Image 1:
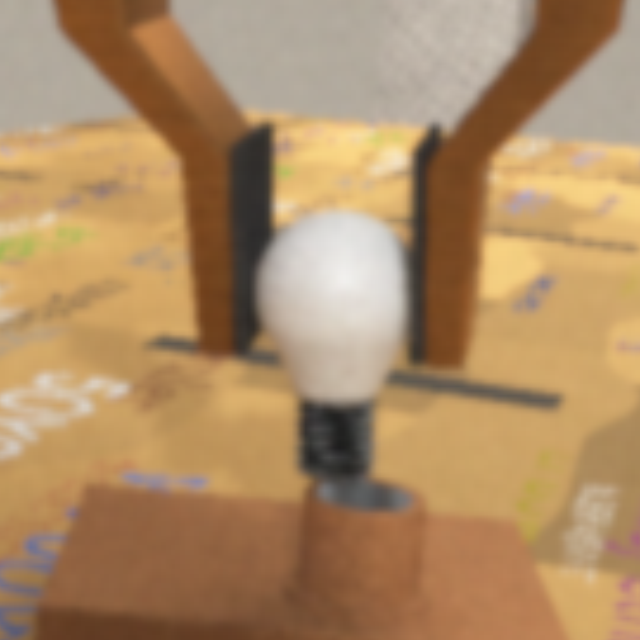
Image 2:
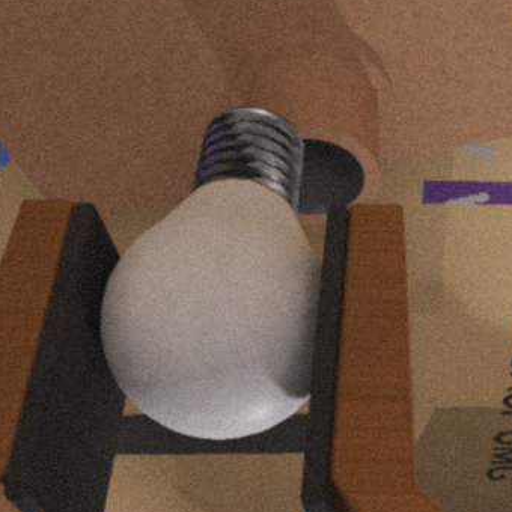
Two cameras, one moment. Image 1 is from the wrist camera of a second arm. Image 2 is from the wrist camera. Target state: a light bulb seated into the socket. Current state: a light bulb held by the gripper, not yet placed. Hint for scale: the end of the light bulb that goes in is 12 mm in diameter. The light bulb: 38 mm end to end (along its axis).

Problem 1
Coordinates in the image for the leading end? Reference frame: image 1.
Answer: (334,471)

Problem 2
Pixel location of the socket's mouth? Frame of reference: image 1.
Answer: (365,495)

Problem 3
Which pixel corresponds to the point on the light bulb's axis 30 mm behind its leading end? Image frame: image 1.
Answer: (338,267)

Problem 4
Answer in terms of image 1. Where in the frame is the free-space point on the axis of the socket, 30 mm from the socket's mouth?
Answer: (385,284)

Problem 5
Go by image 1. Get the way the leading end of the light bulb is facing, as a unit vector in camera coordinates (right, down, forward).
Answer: [0.00, 0.99, 0.15]

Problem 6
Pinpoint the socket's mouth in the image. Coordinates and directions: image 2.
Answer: (310,178)

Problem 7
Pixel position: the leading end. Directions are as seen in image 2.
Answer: (255,141)

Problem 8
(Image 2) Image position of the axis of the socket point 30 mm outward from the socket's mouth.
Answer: (303,383)

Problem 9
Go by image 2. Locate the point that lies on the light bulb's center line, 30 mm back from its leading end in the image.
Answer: (216,352)

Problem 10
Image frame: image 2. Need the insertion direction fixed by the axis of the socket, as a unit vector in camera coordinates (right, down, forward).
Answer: [-0.05, -0.80, 0.59]

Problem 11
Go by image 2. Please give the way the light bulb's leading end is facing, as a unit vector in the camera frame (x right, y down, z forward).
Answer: [0.02, -0.80, 0.59]

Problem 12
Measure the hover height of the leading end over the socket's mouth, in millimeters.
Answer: 1 mm

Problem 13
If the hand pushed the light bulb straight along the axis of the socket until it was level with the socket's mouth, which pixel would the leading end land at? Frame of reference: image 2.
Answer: (255,138)

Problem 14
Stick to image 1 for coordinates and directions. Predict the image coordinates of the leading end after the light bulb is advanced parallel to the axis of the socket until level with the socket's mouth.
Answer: (334,475)

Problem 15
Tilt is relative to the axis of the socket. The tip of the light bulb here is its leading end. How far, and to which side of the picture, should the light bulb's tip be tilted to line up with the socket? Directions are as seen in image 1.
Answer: 4° to the left

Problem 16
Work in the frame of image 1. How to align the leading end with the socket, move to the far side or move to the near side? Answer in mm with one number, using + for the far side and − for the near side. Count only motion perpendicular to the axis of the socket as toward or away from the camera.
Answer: -8

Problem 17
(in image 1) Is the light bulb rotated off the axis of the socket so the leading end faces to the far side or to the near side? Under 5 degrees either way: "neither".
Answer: neither

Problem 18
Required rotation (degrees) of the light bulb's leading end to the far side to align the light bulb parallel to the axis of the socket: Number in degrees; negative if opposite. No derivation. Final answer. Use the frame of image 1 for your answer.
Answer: 1
